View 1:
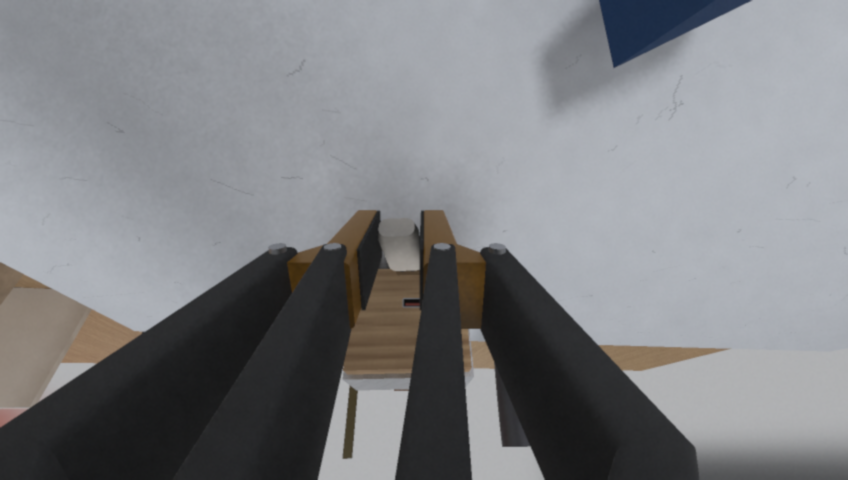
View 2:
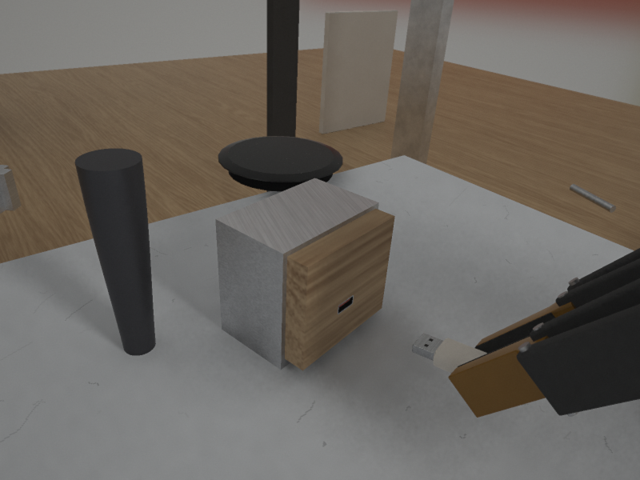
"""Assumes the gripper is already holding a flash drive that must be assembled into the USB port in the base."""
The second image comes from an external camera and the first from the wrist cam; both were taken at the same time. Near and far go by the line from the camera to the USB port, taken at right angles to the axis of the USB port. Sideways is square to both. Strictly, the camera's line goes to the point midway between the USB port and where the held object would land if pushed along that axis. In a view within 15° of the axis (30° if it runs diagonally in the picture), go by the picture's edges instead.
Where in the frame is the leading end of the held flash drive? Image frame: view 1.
(408, 271)
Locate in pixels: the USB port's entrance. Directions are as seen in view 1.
(413, 302)
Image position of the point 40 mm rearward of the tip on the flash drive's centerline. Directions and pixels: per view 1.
(398, 234)
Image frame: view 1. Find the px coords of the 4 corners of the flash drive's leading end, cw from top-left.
(397, 267), (420, 266), (420, 274), (397, 275)
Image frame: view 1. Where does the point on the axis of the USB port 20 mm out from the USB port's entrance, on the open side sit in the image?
(412, 290)
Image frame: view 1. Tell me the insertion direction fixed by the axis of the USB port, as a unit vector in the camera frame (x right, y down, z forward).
[0.00, 0.55, 0.84]
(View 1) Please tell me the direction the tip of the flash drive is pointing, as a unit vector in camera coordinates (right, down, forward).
[0.06, 0.47, 0.88]
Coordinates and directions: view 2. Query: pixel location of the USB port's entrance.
(345, 304)
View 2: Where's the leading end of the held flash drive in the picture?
(417, 342)
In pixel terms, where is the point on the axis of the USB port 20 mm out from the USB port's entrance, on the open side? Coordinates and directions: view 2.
(376, 321)
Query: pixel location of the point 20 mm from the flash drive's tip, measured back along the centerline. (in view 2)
(456, 357)
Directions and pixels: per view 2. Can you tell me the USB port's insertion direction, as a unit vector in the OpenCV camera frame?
[-0.76, -0.36, 0.54]
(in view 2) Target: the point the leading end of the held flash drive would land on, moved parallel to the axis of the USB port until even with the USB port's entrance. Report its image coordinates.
(346, 304)
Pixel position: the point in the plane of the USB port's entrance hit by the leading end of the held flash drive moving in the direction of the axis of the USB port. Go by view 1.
(411, 302)
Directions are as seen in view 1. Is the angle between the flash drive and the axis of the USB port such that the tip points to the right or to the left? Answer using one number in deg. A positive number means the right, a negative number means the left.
+4
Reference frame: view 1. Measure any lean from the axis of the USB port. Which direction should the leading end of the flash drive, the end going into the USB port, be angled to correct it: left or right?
left
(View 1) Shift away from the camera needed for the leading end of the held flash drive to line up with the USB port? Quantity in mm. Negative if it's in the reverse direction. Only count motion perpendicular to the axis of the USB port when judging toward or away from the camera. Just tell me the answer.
-0.2
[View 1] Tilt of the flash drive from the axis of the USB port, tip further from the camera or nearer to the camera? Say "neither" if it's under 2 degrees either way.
Further
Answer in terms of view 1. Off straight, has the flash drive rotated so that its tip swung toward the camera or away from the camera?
Away from the camera
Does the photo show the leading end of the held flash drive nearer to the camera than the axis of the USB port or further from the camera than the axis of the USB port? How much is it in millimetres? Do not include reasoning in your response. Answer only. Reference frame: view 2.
Further, 0.8 mm
